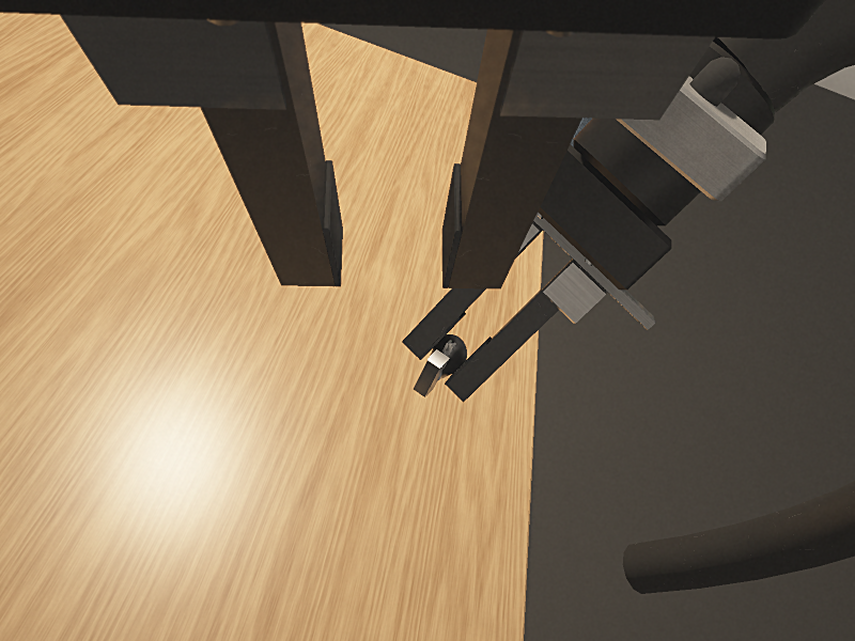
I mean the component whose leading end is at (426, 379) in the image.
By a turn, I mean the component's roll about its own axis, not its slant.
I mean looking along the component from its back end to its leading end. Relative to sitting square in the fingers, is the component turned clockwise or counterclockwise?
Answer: clockwise
